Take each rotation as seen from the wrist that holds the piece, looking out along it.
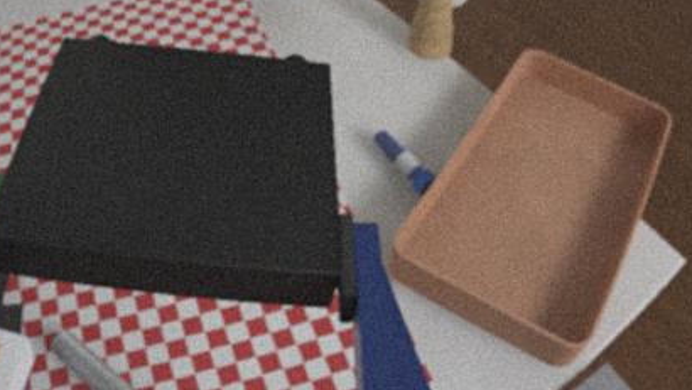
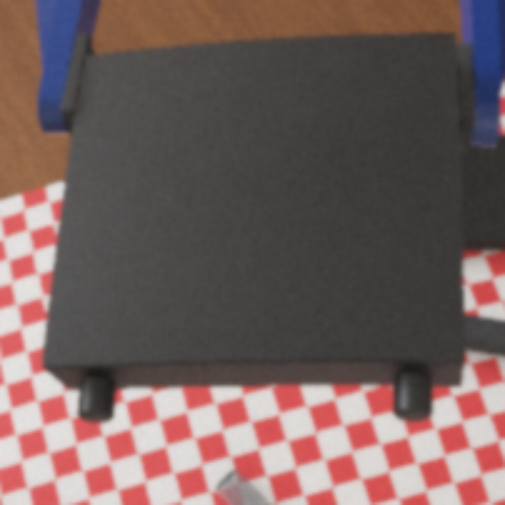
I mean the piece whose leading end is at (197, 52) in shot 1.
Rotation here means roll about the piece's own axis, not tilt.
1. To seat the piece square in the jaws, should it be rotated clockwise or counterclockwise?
Counterclockwise
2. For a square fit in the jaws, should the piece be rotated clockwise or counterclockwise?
Counterclockwise
